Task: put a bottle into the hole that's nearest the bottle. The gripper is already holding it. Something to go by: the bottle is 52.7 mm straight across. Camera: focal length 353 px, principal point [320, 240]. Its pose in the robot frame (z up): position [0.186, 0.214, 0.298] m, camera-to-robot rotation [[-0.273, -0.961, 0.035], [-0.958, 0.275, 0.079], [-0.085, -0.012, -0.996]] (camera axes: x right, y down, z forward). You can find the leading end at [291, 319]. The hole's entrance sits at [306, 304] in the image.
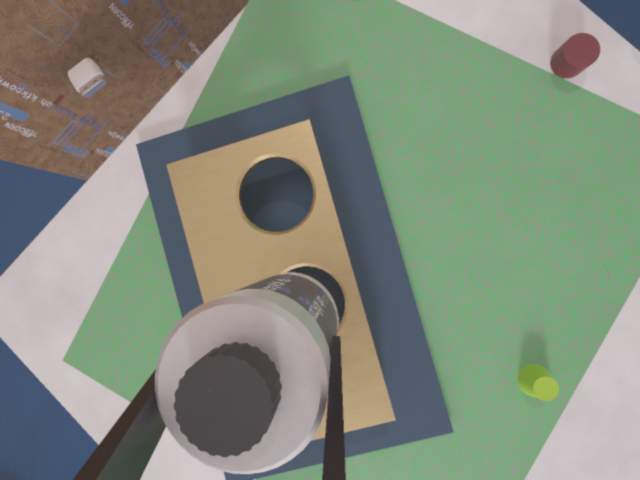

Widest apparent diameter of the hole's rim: 78 px
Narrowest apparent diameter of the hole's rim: 76 px
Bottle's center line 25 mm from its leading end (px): [282, 330]
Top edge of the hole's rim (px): [306, 266]
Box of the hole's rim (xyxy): [268, 266, 344, 343]
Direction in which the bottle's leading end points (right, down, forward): [0.09, 0.01, 1.00]
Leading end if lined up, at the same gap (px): [294, 321]
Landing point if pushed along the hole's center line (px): [303, 303]
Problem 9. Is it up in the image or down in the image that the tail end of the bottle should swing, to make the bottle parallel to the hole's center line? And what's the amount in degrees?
0°
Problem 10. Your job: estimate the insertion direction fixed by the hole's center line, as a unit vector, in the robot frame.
[0.00, 0.00, -1.00]
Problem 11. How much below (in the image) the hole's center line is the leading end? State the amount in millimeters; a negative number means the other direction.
-1
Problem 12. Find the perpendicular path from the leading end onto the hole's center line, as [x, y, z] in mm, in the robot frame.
[-1.4, -1.6, 0.0]
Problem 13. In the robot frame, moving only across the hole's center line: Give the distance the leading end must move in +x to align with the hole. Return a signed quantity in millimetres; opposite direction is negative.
-1
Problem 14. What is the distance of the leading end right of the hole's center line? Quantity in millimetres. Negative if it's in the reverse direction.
-2
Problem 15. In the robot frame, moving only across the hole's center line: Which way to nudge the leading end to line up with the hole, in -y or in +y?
-y
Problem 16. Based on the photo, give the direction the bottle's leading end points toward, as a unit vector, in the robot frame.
[0.00, 0.00, -1.00]
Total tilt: 0°
